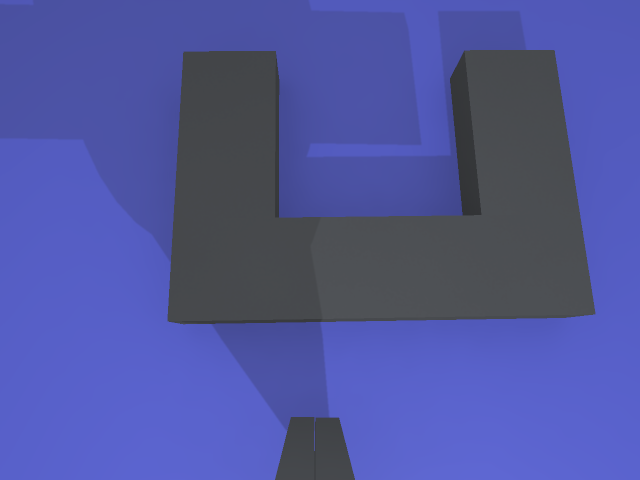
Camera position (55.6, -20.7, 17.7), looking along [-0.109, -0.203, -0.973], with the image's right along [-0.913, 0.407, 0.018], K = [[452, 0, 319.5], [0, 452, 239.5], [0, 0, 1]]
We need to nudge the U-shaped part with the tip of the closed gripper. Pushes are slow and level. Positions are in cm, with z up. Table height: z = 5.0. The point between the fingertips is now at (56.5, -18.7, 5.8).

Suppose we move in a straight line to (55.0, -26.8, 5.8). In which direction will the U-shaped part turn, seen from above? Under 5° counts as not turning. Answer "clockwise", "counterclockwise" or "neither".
clockwise

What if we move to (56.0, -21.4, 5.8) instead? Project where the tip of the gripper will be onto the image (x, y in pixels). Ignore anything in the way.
(287, 328)
